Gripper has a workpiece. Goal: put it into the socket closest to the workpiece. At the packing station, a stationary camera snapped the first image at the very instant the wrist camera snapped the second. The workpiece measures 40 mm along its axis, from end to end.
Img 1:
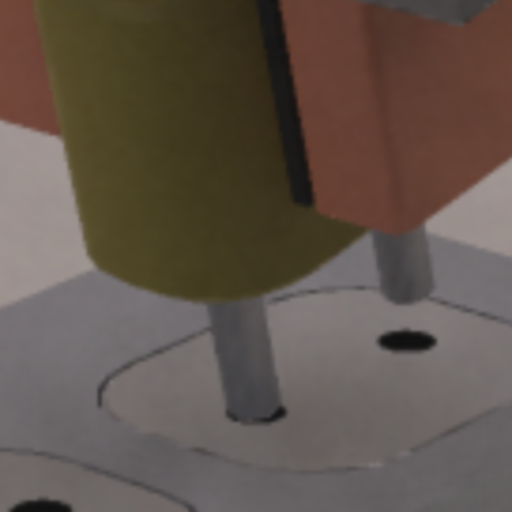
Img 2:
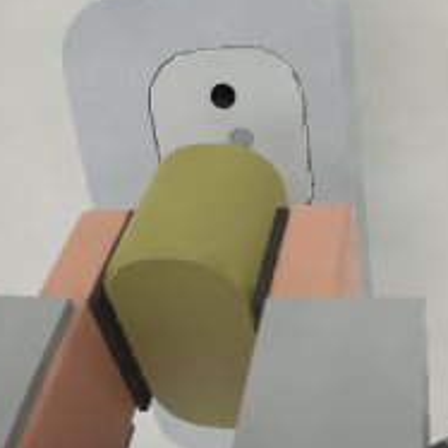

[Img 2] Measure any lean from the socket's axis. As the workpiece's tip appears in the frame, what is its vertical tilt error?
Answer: Tip tilted up

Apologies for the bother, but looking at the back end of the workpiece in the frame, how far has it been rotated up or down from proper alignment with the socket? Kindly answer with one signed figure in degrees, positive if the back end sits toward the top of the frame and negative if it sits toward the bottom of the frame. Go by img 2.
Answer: -12.1°

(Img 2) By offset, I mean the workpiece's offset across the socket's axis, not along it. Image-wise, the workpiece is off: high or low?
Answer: Low

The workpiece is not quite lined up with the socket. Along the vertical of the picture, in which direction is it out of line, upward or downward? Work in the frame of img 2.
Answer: Downward

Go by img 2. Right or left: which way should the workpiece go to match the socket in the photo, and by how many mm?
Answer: Left, 4.6 mm

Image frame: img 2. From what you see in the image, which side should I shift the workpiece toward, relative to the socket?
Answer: The left
